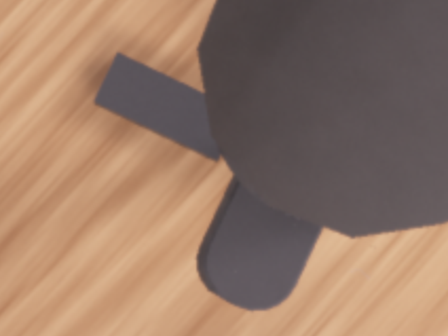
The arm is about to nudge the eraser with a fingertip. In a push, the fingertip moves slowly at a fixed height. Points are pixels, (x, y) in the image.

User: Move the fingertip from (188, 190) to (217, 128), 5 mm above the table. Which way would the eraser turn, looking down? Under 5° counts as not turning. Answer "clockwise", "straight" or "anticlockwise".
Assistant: anticlockwise
